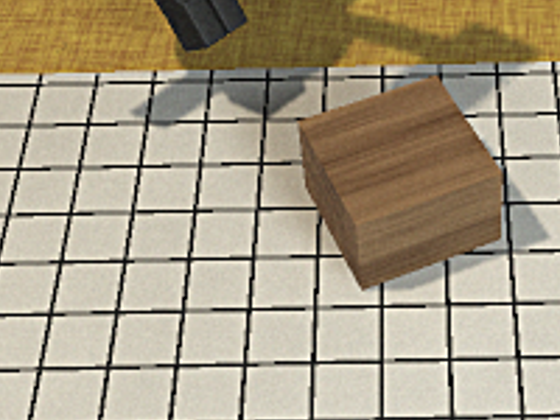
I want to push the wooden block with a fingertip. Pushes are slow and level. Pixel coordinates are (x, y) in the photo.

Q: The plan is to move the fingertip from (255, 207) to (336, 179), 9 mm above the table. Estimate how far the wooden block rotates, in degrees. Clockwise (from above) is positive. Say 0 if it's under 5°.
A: 20

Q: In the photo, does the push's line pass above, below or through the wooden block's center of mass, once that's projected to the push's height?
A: Above it

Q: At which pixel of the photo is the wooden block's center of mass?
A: (399, 180)

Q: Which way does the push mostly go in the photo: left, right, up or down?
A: right
